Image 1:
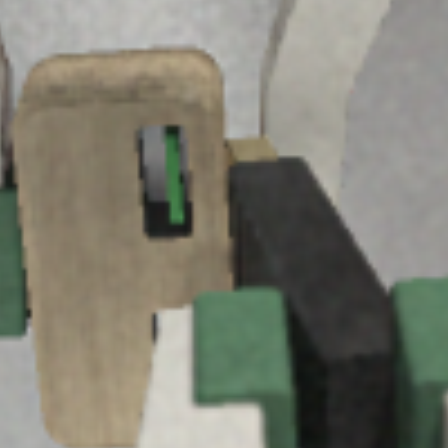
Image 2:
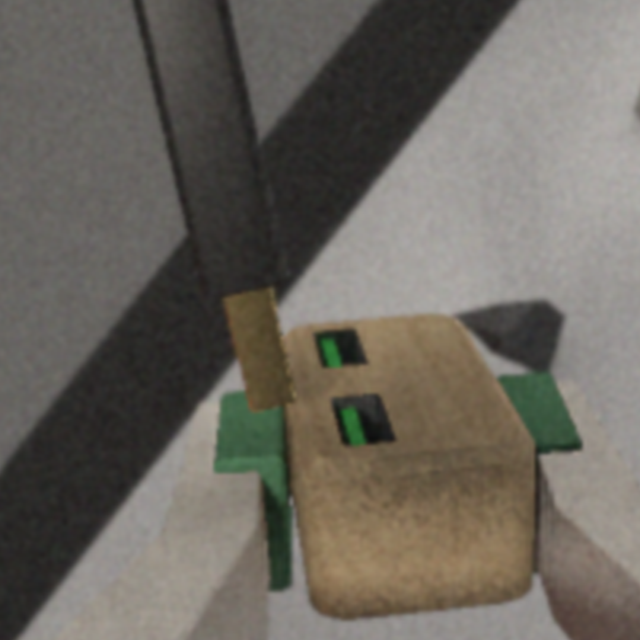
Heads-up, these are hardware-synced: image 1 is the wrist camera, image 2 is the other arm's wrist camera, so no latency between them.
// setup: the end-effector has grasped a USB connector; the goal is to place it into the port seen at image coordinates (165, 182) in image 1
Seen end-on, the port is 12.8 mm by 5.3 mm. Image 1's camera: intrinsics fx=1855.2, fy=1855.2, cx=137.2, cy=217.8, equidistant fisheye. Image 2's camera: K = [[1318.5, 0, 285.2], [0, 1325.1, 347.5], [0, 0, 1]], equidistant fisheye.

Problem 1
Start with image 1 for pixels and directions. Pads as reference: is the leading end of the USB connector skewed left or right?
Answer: left
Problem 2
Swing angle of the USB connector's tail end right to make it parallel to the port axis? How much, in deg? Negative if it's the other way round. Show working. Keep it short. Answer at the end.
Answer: Leading end at (249,191)
50 mm back along its center line: (354,398)
If it were straight, that would be at (267,401)
The difference has a component of 87.4 px right
At about 12.59 px/mm, that's 87.4 / 12.59 = 6.9 mm
Its tail end leans asin(6.9 / 50) = 8° that way, so its leading end points left
So: -8
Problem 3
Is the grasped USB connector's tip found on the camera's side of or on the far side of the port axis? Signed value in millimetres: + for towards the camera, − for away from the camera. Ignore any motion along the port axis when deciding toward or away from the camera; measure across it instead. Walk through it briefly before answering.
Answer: Image 1: leading end at (249,191), port at (165,182)
Image 2: leading end at (270,386), port at (362,418)
Let g be the gap along the axis, d the offset away from image 1's camera, and s the offset to the right in image 1
s ≈ 8.8 mm
In image 1 it looks 0.5 mm out along the axis: 0.33 g + 0.94 d - 0.06 s = 0.5
In image 2 it looks 3.6 mm out along the axis: 0.92 g + 0.39 d - 0.02 s = 3.6
Solving: g = 4.3 mm, d = -0.4 mm
So: 0.4
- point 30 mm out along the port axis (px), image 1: (160,290)
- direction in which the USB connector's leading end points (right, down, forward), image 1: [-0.11, -0.34, 0.93]
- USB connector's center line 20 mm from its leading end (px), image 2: (225,190)
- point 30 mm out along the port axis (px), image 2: (345,117)
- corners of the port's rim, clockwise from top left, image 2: (329,397), (379,392), (397,442), (342,447)
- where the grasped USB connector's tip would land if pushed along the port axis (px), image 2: (273,426)
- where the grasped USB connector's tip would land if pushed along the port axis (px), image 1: (247,178)
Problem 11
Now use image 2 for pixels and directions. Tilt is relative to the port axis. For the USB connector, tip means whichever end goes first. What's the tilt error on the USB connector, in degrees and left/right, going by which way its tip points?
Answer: 8° right
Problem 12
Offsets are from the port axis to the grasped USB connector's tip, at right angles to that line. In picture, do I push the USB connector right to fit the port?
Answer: Yes
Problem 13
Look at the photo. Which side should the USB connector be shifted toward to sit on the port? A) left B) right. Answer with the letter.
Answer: B
